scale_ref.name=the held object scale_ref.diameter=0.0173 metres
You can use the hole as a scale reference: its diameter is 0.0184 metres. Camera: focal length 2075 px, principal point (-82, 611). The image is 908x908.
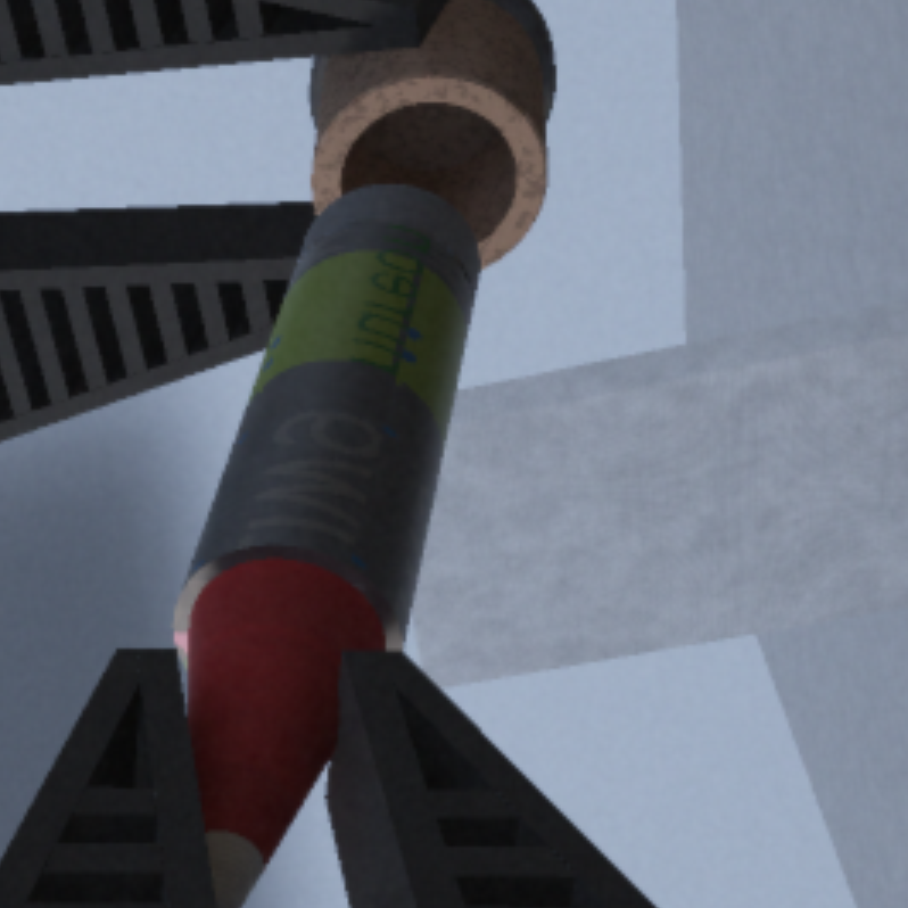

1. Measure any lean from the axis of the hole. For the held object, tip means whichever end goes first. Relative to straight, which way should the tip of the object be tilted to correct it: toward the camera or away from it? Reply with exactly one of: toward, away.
toward

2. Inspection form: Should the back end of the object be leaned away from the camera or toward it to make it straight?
The back end should be leaned 2° away from the camera.

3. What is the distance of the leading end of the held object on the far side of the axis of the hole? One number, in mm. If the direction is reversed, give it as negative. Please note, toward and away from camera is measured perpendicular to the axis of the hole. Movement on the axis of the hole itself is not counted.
-2.2

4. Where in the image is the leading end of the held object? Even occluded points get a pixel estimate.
(391, 260)

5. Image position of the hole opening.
(428, 182)

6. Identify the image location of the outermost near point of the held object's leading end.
(394, 188)

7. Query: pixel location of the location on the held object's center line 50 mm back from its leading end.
(312, 545)

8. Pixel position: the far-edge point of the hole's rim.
(424, 259)

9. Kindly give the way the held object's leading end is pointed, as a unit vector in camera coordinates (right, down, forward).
[0.30, -0.58, 0.76]

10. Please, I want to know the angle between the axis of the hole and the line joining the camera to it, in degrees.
26 degrees

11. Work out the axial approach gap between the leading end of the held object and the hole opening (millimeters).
21.2 mm

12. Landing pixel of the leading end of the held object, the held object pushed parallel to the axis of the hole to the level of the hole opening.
(396, 164)
